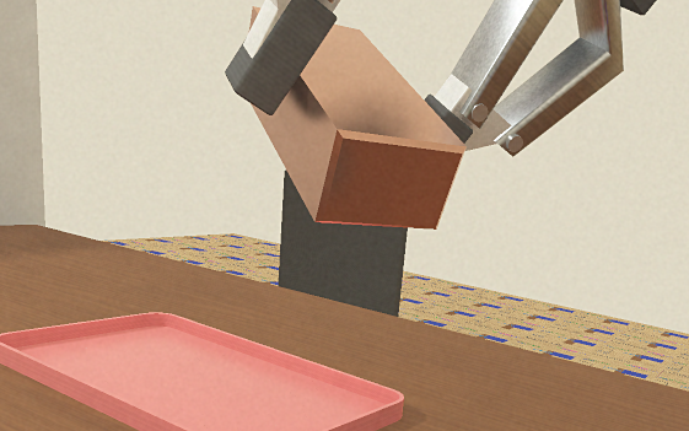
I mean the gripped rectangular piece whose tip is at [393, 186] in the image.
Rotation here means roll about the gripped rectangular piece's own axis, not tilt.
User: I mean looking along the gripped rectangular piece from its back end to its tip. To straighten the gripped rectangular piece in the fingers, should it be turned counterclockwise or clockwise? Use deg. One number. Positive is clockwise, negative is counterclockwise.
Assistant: -25
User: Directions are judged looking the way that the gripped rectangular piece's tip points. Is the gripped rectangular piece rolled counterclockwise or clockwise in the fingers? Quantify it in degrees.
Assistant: 25° clockwise
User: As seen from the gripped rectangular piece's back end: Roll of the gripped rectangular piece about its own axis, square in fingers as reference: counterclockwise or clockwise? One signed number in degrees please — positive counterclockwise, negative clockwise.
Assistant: -25
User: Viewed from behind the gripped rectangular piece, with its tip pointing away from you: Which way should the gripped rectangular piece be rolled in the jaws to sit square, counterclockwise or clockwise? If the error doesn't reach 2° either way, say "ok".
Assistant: Counterclockwise
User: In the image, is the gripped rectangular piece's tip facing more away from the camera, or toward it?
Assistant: Toward
